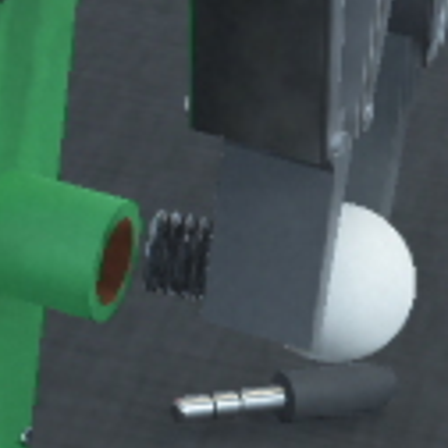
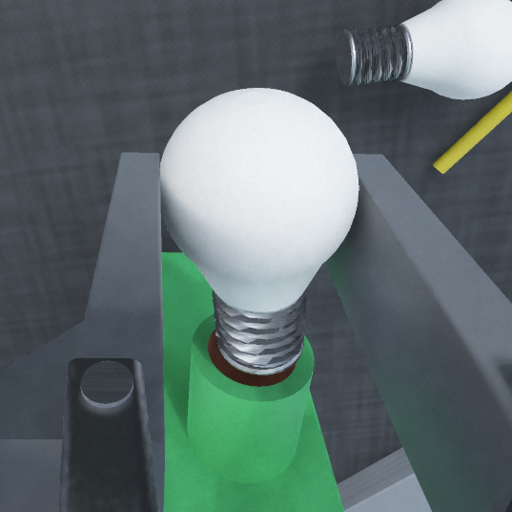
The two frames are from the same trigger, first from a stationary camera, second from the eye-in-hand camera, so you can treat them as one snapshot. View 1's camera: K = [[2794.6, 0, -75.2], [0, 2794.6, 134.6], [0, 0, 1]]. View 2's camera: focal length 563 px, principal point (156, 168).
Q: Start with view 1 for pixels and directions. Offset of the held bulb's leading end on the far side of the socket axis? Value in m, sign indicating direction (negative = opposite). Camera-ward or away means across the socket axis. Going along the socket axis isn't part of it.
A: -0.0023
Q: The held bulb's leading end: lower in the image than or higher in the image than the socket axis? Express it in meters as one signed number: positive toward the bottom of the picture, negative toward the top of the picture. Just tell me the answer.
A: -0.0042
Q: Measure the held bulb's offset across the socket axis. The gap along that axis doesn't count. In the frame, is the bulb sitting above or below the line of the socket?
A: Above
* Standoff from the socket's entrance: 0.0077 m
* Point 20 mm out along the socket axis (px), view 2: (261, 275)
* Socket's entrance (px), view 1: (115, 261)
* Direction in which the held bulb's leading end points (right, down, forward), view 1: [-0.94, -0.16, 0.29]
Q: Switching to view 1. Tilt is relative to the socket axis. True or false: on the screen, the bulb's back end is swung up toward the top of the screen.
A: True
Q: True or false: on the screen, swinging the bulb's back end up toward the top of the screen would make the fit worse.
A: True
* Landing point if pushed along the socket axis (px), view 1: (117, 240)
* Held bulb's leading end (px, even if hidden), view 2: (260, 340)
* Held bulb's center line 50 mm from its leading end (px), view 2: (252, 110)
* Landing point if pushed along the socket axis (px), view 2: (256, 368)
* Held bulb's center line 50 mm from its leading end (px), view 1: (403, 294)
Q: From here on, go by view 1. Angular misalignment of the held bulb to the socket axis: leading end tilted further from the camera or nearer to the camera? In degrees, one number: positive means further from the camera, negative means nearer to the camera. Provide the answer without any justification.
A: -5
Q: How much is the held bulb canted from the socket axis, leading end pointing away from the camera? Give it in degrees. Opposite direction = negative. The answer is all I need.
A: -5
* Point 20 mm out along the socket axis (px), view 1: (208, 287)
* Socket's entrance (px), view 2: (252, 349)
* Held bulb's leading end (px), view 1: (153, 250)
